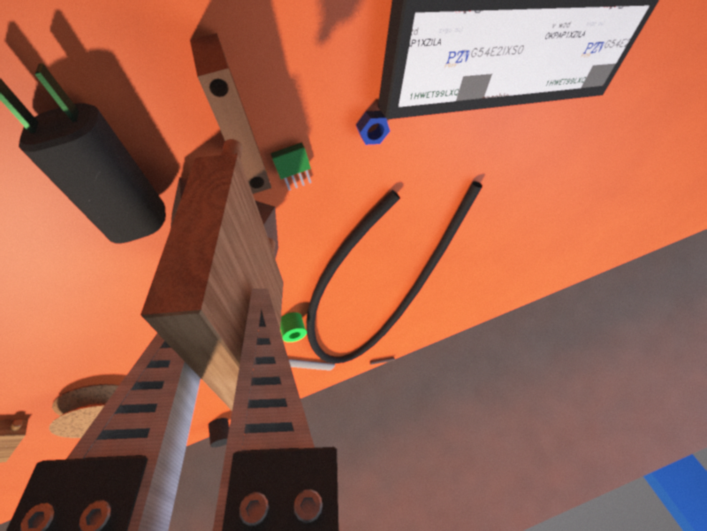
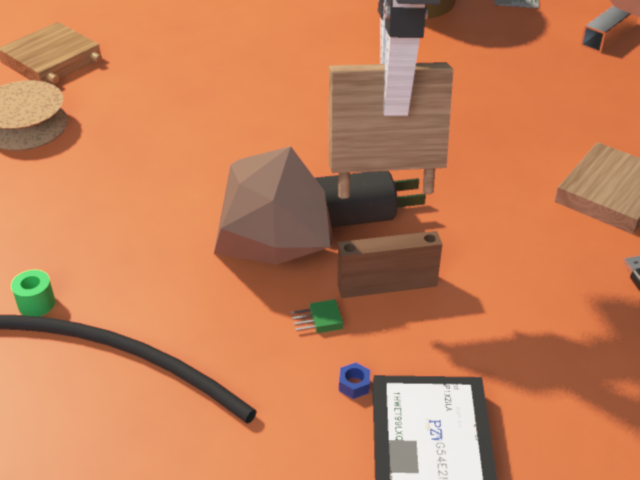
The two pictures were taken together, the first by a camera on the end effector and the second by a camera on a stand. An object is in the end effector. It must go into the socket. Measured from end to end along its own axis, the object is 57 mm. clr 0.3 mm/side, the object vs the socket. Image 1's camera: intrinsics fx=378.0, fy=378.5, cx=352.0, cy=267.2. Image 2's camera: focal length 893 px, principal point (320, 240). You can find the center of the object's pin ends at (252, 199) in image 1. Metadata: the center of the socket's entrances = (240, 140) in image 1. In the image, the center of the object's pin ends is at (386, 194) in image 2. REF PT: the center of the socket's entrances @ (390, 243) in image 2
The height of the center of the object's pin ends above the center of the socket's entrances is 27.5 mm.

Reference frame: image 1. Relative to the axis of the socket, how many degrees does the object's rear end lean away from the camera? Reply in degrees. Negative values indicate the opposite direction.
-1

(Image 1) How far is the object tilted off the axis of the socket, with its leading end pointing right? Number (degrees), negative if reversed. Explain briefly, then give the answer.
Leading end at (252, 199)
50 mm back along its center line: (227, 348)
If it were straight, that would be at (292, 339)
The difference has a component of 64.6 px left
At about 4.62 px/mm, that's 64.6 / 4.62 = 14.0 mm
Its rear end leans asin(14.0 / 50) = 16° that way, so its leading end points right
=> 16

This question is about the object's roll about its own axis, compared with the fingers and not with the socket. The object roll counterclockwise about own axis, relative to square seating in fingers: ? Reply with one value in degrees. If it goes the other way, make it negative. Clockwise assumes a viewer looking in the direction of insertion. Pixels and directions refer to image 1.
6

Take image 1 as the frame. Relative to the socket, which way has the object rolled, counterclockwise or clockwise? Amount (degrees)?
Clockwise, 2°

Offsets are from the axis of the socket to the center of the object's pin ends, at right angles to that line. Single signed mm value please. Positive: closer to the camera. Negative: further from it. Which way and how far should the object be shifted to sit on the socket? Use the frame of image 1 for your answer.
3.0

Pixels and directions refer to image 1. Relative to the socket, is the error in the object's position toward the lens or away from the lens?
Away from the lens
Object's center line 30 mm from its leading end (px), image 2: (388, 129)
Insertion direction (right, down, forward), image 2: [0.00, 0.74, 0.67]
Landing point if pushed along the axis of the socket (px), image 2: (383, 241)
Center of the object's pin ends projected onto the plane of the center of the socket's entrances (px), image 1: (238, 149)
